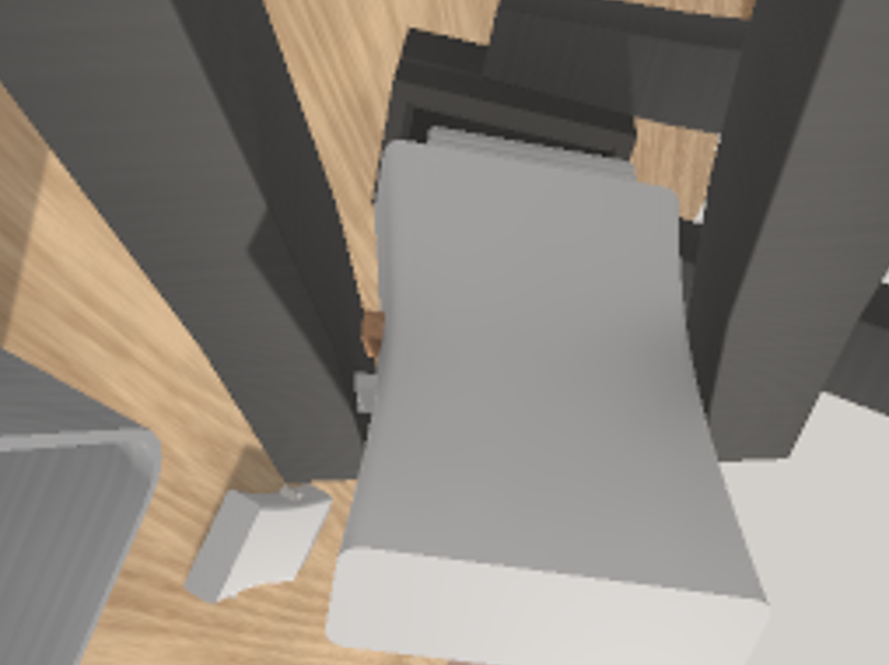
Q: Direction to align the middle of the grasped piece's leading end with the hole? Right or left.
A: left
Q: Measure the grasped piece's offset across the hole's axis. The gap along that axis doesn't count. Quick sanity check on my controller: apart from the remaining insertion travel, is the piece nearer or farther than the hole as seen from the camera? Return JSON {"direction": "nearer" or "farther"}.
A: {"direction": "nearer"}
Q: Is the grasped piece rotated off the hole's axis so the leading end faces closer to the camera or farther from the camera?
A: closer
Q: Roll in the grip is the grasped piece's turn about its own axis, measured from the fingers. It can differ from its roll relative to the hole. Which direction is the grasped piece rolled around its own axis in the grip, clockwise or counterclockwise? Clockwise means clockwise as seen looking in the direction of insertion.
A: clockwise
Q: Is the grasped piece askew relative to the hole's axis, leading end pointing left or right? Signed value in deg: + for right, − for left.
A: -3
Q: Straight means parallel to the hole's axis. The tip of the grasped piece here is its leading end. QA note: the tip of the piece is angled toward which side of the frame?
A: Left
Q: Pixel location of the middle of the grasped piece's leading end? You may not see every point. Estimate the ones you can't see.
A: [523, 179]
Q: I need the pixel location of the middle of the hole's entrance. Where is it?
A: [501, 171]
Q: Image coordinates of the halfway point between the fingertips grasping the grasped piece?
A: [531, 407]
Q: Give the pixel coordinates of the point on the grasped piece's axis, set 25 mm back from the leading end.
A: [529, 296]
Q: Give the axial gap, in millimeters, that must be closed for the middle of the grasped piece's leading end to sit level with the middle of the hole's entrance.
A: 10.9 mm
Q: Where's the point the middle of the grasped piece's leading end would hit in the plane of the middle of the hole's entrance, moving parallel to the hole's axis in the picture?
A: [525, 146]
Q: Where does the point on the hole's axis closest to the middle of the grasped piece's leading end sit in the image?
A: [499, 205]
